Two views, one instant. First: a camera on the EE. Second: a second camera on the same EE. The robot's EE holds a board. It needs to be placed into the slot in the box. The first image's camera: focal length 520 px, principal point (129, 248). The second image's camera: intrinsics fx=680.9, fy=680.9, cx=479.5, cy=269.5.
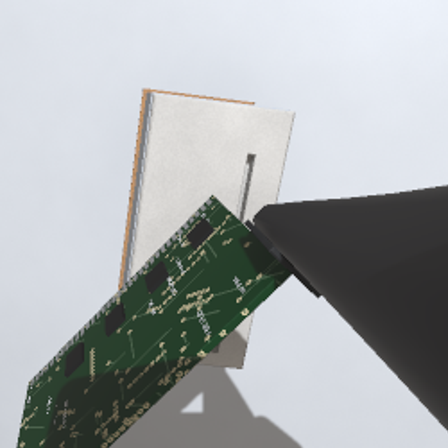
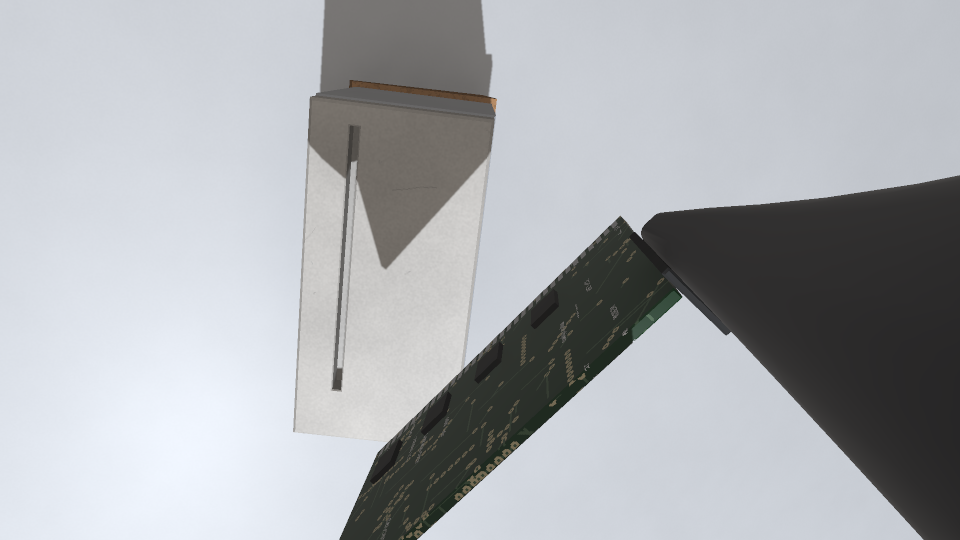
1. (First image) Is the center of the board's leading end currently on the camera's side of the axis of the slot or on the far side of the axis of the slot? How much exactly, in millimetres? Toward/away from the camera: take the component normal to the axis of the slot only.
camera's side, 14.4 mm
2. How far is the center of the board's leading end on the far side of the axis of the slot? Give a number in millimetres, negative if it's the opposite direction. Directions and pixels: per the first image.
-14.4
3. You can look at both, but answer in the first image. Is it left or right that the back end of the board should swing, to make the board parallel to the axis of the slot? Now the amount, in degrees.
left, 4°
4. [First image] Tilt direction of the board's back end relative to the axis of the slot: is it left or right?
right
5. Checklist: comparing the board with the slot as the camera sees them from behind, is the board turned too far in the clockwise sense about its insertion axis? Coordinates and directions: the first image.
Yes
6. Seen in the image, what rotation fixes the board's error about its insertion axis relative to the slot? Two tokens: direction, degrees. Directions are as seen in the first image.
anticlockwise 36
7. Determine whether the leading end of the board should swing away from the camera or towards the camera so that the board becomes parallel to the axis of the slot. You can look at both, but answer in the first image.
away
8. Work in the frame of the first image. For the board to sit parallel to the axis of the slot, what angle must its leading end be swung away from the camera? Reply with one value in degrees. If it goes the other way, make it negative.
4
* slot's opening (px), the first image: (232, 259)
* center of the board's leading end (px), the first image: (118, 294)
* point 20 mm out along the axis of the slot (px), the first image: (244, 279)
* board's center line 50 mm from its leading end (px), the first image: (135, 415)
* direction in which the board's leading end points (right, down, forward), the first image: [-0.08, -0.32, 0.94]
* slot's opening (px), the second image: (344, 265)
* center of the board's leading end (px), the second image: (494, 343)
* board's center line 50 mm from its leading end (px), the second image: (472, 479)
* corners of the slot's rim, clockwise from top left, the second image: (349, 128), (359, 129), (340, 388), (332, 387)
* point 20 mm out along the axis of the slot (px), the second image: (328, 290)
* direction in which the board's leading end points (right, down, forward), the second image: [0.08, -0.24, 0.97]
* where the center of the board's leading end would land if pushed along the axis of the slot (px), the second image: (490, 280)
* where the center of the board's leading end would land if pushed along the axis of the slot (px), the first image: (121, 248)
